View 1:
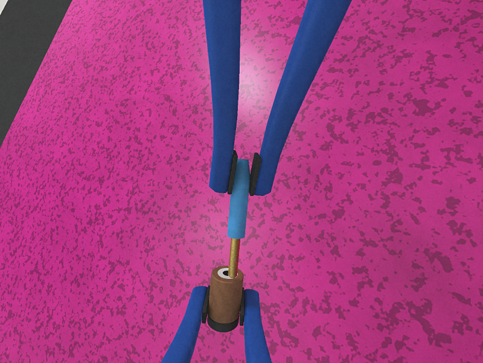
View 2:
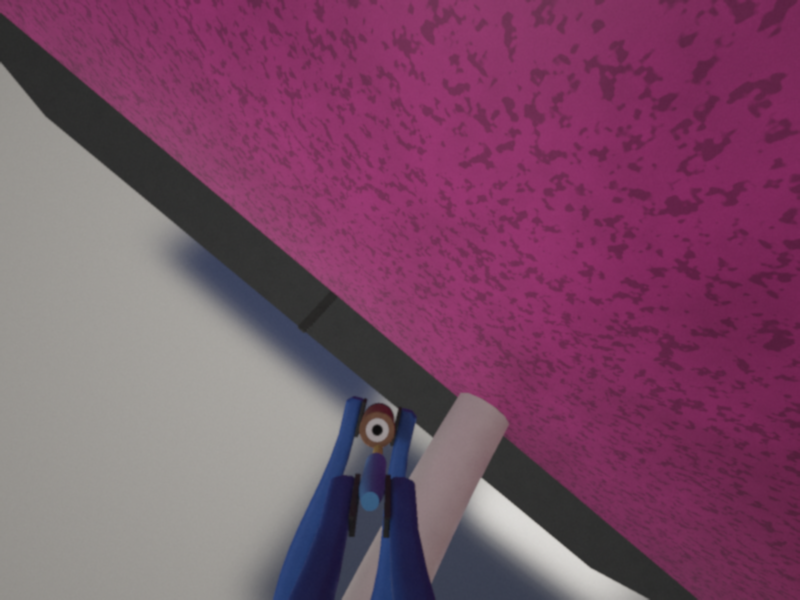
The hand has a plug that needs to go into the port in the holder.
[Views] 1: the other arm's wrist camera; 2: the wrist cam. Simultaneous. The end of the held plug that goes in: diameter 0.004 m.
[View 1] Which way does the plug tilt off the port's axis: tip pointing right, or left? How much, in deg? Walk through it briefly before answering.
Tip at (232,276)
50 mm back along its center line: (242,159)
If it were straight, that would be at (244,159)
The difference has a component of 2.0 px left
At about 2.45 px/mm, that's 2.0 / 2.45 = 0.8 mm
Its back end leans asin(0.8 / 50) = 1° that way, so its tip points right
So: Right, 1°
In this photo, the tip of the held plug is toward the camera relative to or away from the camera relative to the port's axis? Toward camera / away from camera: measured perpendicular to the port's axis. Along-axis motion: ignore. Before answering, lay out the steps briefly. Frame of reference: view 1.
View 1: tip at (232,276), port at (227,273)
View 2: tip at (378,449), port at (377,430)
Let g be the gap along the axis, d the offset away from view 1's camera, and s the offset to the right in view 1
s ≈ 2.2 mm
In view 1 it looks -1.0 mm out along the axis: 0.88 g + 0.48 d - 0.01 s = -1.0
In view 2 it looks 7.4 mm out along the axis: 0.22 g - 0.97 d + 0.1 s = 7.4
Solving: g = 2.6 mm, d = -6.8 mm
So: Toward
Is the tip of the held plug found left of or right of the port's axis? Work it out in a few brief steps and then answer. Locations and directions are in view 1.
Tip at (232,276), port at (227,273)
Gap along the axis ≈ 2.6 mm
Pushed straight in, it lands at (231,282)
Its miss has a component of 5.0 px right
Scale that way ≈ 2.24 px/mm
Offset = 5.0 / 2.24 = 2.2 mm
So: Right
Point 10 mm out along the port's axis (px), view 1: (229,252)
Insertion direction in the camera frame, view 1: [-0.10, 0.99, 0.10]
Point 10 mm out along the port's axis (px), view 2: (376,436)
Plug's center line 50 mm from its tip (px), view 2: (370,501)
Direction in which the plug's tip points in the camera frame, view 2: [-0.02, 0.14, 0.99]
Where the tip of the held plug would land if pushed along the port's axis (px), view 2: (378,447)
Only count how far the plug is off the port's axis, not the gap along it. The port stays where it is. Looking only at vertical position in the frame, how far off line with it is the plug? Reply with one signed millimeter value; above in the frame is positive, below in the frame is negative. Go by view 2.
-7.1 mm
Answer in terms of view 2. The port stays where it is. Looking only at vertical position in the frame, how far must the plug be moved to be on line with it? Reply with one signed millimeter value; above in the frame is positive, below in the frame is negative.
+7.1 mm
